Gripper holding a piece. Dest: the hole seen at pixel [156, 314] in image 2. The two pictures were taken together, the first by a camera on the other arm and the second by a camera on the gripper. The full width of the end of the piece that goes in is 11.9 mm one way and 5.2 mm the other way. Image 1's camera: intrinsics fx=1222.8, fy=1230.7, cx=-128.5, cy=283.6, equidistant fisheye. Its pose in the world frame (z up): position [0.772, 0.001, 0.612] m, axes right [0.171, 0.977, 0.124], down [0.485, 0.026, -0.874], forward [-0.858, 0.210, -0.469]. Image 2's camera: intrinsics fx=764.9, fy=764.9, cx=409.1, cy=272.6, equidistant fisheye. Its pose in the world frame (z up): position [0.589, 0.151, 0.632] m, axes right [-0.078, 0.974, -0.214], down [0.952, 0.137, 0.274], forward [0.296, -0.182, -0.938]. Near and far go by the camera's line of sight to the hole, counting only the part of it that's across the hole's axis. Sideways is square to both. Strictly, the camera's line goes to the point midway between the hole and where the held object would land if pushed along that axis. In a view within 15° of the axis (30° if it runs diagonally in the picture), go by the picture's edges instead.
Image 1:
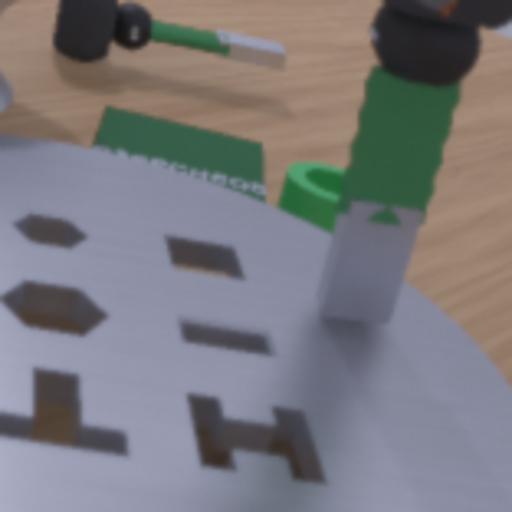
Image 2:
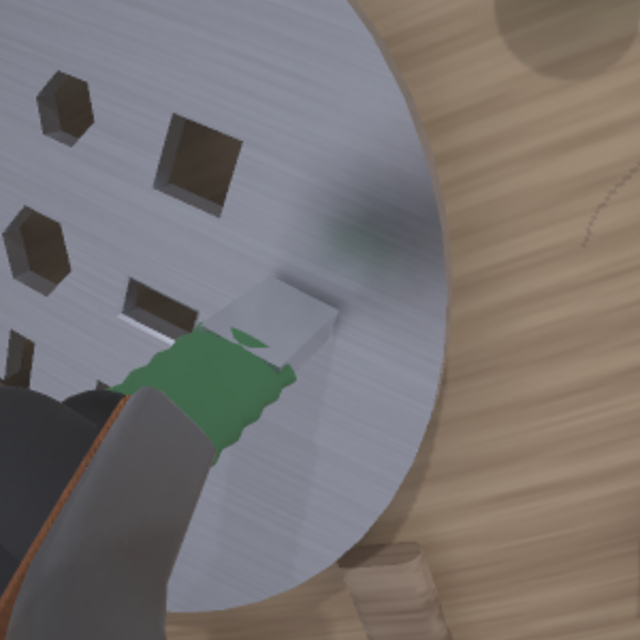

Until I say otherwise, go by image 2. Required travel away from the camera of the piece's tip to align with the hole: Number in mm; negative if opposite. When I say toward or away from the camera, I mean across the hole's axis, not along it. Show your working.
Image 2: tip at [299, 306], hole at [156, 314]
Image 1: tip at [351, 311], hole at [227, 335]
Let g be the gap along the axis, d the offset away from image 2's camera, and s the offset downward in image 2
s ≈ 12.5 mm
In image 2 it looks -18.6 mm out along the axis: 0.6 g + 0.8 d - 0.07 s = -18.6
In image 1 it looks 9.5 mm out along the axis: 0.89 g - 0.43 d - 0.13 s = 9.5
Solving: g = 1.3 mm, d = -23.1 mm
Answer: 23.1

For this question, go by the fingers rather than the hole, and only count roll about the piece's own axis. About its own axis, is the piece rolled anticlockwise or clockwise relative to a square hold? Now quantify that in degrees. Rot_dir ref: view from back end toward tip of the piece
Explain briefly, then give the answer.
Across its tip, its midline runs from [267, 290] to [332, 323]
Square in the fingers, that would run from [276, 277] to [323, 336]
So it's rolled about 28° anticlockwise
Answer: anticlockwise, 28 deg

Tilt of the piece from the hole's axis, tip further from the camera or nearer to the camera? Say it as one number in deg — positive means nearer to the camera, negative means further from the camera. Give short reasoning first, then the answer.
If it were straight, the piece would be seen about 28° from end-on
It's seen about 32° from end-on
Its back end leans 32 - 28 = 4° further from the camera, so its tip points nearer to the camera
Answer: 4

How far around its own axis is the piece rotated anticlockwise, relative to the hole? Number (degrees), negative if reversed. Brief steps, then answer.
Across its tip, its midline runs from [267, 290] to [332, 323]
Matched to the hole, that would run from [267, 290] to [333, 322]
So it's rolled about 1° clockwise
Answer: -1

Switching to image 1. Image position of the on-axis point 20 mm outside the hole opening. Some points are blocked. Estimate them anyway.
[262, 213]

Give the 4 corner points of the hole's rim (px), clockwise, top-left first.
[181, 317], [265, 331], [273, 354], [186, 340]

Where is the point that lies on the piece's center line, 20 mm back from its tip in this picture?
[384, 200]

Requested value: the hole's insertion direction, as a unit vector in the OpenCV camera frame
[-0.12, 0.87, 0.47]

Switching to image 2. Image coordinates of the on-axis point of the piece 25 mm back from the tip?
[216, 377]

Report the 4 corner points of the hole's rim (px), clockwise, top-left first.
[127, 279], [195, 313], [186, 348], [119, 314]

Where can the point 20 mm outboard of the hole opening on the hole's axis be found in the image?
[88, 358]

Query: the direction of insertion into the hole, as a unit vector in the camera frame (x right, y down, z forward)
[0.21, -0.27, 0.94]

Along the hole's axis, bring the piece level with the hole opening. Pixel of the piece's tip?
[302, 304]

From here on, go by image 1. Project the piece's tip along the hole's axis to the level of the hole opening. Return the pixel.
[349, 318]

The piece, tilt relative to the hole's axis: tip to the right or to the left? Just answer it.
right

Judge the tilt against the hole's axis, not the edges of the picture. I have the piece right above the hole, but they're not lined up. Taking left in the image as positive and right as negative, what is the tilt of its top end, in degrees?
2°
